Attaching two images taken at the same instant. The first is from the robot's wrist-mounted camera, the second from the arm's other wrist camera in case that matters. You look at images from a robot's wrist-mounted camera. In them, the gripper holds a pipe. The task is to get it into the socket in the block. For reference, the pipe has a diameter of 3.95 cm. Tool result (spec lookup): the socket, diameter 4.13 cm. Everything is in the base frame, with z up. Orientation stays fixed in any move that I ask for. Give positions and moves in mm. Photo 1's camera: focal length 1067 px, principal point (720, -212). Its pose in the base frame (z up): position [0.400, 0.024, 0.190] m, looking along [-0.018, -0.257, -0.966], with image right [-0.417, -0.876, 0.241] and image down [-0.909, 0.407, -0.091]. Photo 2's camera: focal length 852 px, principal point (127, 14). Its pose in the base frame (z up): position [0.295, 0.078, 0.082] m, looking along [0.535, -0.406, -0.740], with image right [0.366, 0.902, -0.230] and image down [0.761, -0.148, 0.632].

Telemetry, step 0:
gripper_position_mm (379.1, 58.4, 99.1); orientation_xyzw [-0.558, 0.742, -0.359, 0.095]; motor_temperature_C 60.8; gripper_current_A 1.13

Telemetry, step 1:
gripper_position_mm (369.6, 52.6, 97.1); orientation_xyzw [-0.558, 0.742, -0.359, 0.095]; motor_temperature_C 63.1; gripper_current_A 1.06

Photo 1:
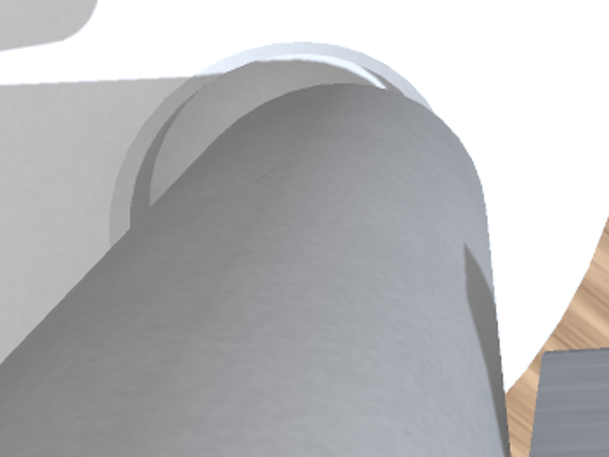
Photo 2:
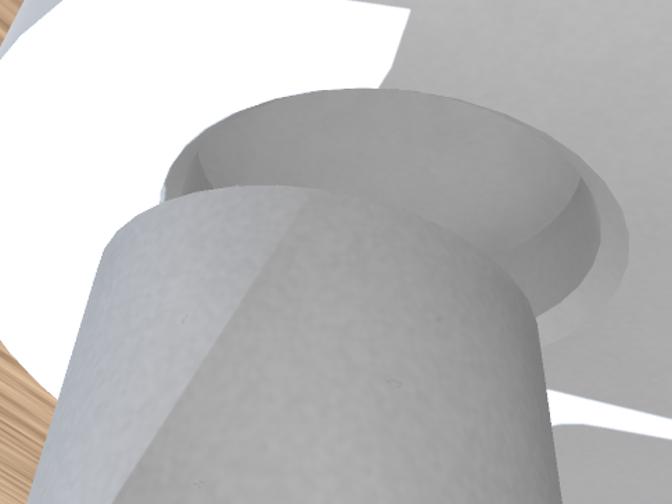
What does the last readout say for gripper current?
1.06 A

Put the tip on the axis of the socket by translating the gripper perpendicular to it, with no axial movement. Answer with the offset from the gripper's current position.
(4.0, 5.6, 0.0)

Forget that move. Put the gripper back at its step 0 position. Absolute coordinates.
(379.1, 58.4, 99.1)

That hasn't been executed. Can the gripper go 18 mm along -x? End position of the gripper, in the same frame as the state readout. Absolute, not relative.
(351.6, 52.6, 97.1)
